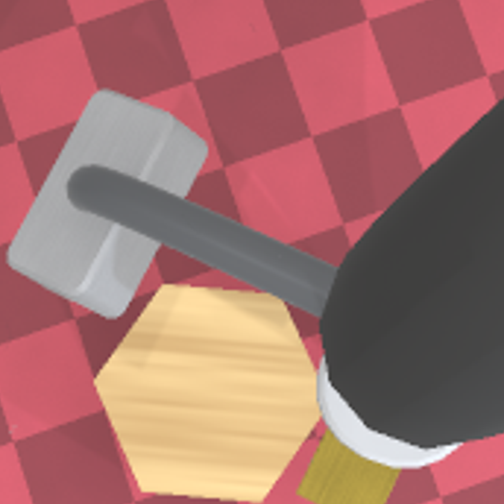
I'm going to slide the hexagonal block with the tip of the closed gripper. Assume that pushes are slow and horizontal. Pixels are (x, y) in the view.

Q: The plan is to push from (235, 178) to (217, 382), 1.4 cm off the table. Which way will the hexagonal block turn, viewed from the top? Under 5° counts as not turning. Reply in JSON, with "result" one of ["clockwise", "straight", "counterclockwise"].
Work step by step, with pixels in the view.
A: In the view, it goes mostly down.
The center of mass is at (214, 393).
The push's line passes through the center of mass.
Pushing down, through the center of mass, slides it with almost no turn.
Answer: {"result": "straight"}
